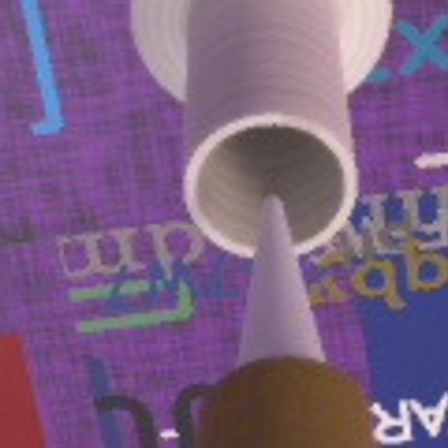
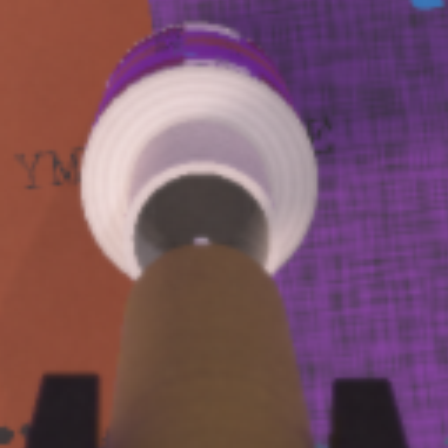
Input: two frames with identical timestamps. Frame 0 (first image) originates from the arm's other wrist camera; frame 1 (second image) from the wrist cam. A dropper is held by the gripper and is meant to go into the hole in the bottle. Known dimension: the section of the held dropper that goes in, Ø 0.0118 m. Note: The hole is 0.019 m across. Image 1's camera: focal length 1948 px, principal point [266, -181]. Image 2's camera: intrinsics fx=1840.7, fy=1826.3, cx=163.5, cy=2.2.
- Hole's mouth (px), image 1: [270, 188]
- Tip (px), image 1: [271, 204]
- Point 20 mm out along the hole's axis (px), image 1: [276, 286]
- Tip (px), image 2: [201, 245]
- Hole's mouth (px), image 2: [201, 239]
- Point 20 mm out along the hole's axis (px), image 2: [203, 272]
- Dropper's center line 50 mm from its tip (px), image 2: [206, 344]
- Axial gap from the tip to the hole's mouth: 3.6 mm
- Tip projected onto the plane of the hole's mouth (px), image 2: [201, 240]
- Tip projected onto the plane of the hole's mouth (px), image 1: [271, 187]
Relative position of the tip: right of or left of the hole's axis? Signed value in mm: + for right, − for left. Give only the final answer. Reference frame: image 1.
0.0
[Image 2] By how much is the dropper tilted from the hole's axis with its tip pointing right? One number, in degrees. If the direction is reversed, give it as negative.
0
